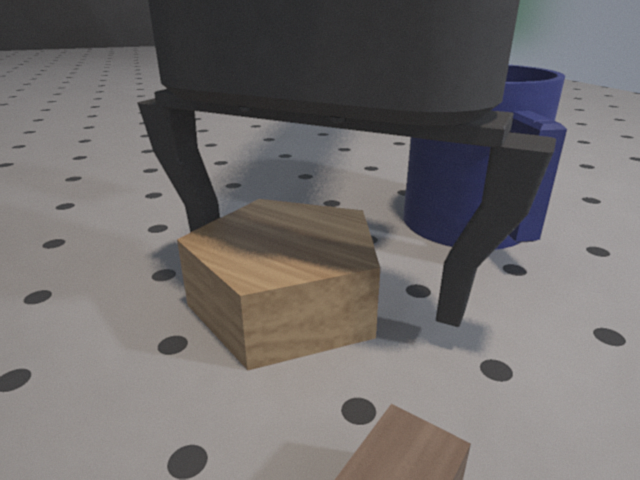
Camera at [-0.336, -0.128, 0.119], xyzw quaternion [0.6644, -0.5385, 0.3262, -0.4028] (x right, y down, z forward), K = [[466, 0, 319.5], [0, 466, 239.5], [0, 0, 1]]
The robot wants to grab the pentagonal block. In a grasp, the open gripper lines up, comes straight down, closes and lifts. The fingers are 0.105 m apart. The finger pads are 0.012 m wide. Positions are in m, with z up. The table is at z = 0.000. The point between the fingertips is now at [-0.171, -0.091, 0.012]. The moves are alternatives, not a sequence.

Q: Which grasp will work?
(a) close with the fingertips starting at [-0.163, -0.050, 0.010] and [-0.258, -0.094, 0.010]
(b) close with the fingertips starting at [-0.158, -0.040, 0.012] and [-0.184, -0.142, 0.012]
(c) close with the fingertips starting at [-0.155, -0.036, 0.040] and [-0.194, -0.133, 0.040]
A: (b)
